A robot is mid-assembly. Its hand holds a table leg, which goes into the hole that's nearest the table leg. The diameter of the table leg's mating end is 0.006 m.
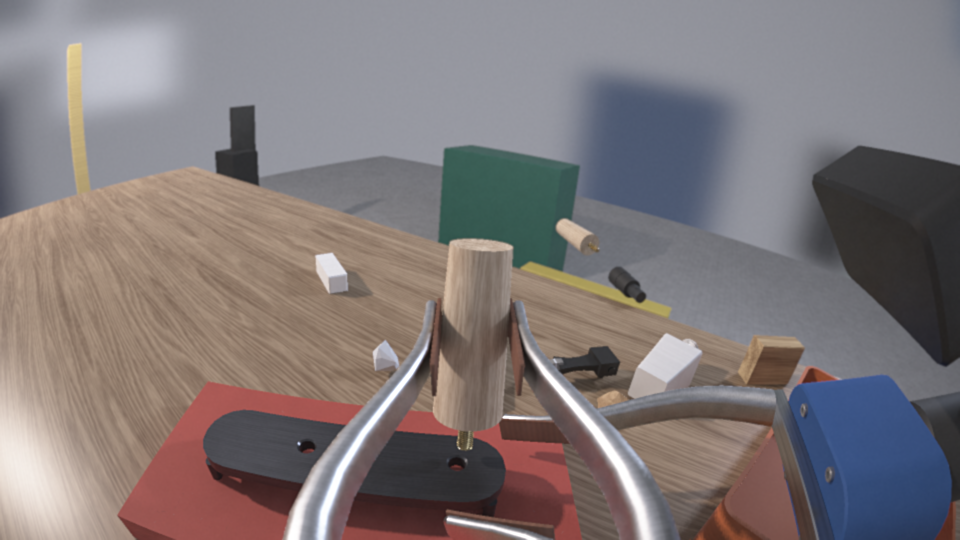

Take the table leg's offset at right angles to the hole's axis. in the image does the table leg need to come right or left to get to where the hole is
left
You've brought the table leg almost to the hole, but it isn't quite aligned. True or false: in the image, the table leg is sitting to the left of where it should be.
False
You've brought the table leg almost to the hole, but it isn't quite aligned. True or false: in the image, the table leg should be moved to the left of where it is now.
True
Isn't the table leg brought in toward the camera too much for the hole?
No
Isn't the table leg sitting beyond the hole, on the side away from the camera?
Yes
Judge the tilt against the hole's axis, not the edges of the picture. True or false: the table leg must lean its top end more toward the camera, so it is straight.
True
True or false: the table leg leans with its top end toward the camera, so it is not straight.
False
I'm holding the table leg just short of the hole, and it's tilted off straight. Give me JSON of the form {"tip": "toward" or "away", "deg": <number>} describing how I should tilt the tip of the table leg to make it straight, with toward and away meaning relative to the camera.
{"tip": "away", "deg": 10.2}
